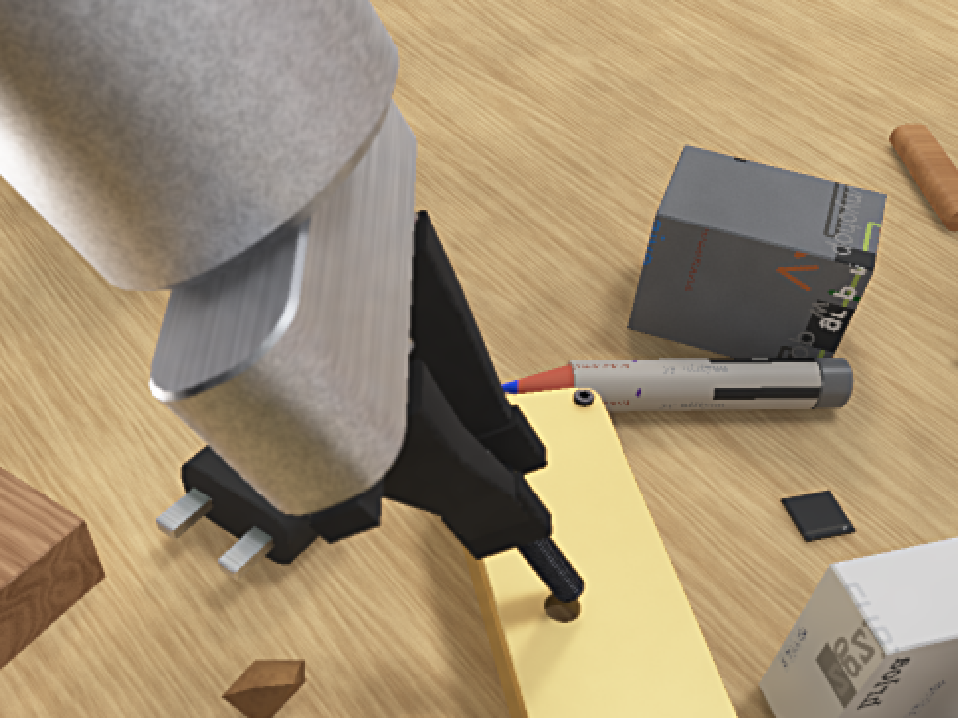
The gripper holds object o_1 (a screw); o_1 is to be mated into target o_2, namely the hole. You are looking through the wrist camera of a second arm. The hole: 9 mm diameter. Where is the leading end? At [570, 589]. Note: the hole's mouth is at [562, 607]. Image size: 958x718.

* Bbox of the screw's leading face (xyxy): [556, 576, 585, 603]
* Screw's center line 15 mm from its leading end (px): [544, 556]
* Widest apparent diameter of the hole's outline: 37 px
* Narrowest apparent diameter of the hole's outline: 30 px
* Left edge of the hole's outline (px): [544, 602]
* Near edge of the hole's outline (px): [558, 622]
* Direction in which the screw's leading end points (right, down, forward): [0.47, 0.53, 0.70]
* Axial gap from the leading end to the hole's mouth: 0.33 cm
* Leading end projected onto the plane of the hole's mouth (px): [568, 597]

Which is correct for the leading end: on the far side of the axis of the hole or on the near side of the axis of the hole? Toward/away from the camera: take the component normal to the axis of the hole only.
Far side

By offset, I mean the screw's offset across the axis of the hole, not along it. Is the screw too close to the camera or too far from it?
Too far

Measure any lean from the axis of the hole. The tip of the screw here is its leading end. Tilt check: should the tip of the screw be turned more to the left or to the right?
left

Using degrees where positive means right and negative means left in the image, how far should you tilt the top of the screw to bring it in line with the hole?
31°

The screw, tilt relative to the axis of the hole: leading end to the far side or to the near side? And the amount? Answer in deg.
Far side, 9 degrees

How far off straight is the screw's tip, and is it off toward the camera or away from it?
9°, away from the camera
